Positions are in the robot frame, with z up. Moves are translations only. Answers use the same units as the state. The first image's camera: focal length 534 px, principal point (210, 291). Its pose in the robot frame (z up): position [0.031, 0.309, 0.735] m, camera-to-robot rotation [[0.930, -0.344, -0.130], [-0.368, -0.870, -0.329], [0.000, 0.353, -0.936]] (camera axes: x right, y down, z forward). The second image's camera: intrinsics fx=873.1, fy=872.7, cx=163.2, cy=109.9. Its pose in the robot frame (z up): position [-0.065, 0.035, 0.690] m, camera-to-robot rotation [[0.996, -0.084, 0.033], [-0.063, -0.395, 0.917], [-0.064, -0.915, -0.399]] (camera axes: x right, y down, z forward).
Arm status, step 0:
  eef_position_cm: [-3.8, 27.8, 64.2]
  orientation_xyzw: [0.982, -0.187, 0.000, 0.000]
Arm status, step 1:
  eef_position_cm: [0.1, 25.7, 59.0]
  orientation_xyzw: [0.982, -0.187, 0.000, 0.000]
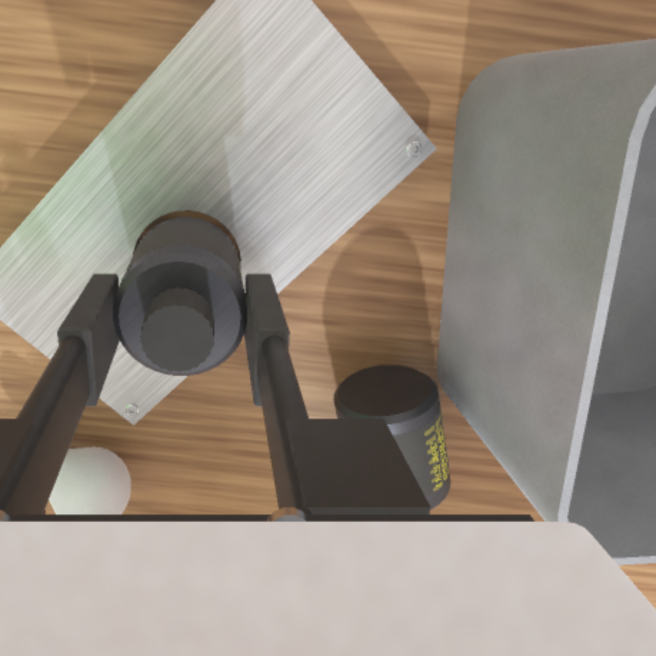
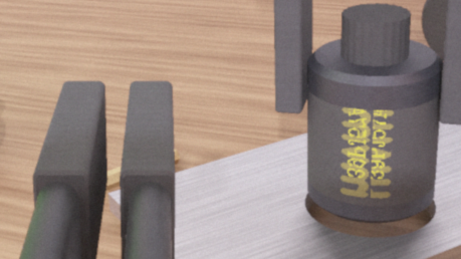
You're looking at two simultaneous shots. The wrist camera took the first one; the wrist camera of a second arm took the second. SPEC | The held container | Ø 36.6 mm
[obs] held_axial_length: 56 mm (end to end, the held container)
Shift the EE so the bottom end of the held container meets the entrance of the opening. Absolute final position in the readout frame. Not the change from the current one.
[0.1, 25.7, 58.7]
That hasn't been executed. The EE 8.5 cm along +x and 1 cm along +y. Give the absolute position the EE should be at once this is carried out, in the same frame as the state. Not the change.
[8.6, 26.7, 59.0]
